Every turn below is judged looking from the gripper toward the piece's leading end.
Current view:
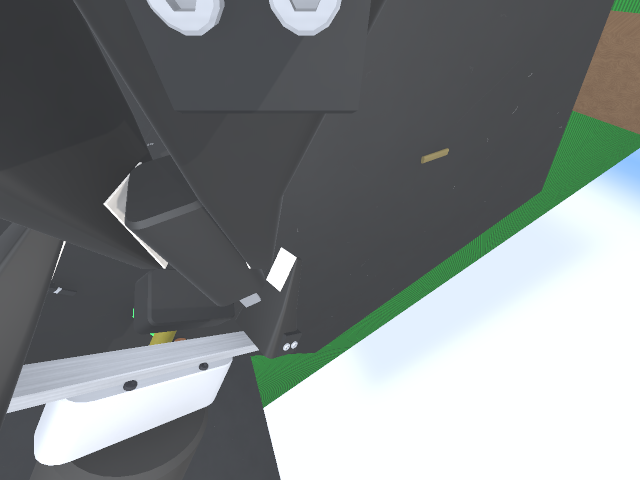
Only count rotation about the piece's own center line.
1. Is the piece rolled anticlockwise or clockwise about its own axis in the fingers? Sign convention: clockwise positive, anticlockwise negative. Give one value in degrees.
-25
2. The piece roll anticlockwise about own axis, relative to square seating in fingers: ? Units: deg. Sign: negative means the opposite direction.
+25
